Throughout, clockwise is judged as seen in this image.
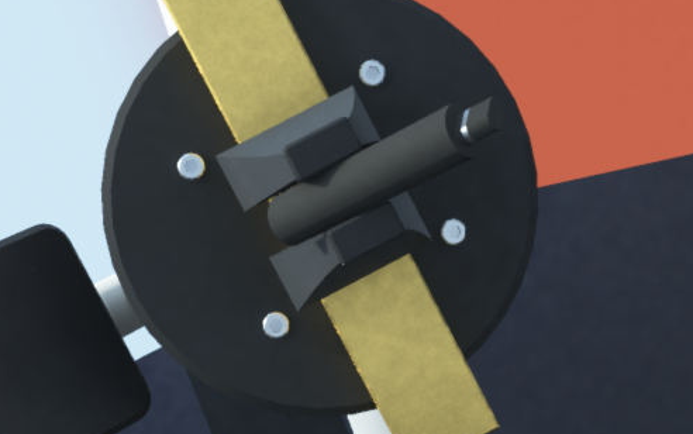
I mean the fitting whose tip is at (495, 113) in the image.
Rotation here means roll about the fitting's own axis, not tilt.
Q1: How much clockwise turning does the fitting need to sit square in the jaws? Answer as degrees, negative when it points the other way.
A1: 32
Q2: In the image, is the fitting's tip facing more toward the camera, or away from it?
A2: toward
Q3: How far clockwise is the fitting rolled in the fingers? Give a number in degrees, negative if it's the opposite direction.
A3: -32
